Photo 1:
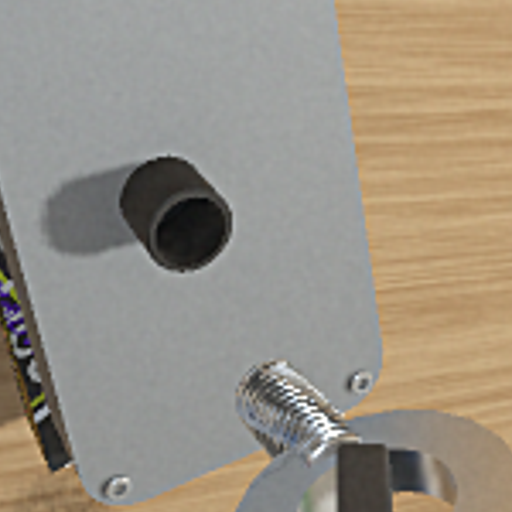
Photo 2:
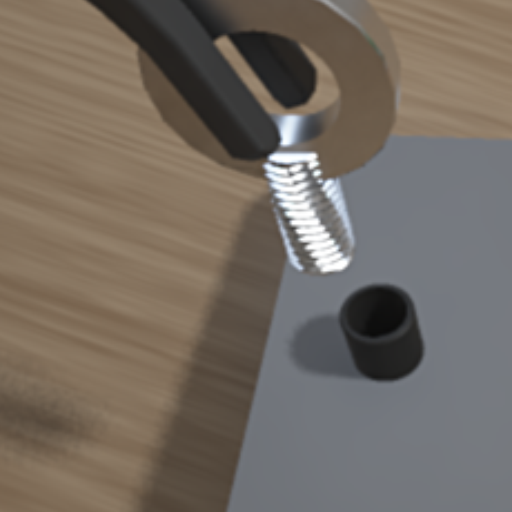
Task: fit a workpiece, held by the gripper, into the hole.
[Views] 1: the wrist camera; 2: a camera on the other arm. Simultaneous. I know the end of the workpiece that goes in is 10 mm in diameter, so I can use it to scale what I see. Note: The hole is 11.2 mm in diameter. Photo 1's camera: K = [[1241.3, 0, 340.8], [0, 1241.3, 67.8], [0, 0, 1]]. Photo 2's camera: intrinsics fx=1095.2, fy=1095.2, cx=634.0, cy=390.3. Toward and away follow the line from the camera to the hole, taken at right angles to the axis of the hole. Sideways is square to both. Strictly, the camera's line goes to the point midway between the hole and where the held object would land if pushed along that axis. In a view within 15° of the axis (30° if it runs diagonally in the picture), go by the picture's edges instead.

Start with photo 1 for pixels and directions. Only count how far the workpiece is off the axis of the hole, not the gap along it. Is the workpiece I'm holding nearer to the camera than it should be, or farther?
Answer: It's farther than it should be.
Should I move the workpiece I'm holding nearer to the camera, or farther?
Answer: I should move it nearer.
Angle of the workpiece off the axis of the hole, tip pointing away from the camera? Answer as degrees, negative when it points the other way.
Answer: 6
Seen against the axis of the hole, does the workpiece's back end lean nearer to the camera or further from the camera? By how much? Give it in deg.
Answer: 6° nearer
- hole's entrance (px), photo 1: (190, 231)
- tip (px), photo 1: (269, 393)
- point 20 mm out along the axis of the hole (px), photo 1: (242, 294)
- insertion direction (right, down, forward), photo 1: [-0.45, -0.31, 0.84]
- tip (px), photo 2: (323, 253)
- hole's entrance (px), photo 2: (376, 312)
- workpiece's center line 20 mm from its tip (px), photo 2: (295, 151)
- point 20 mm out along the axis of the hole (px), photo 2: (355, 242)
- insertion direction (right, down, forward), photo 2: [-0.03, 0.51, 0.86]
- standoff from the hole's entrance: 29.2 mm
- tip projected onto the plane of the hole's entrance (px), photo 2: (358, 356)
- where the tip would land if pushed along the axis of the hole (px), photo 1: (191, 290)
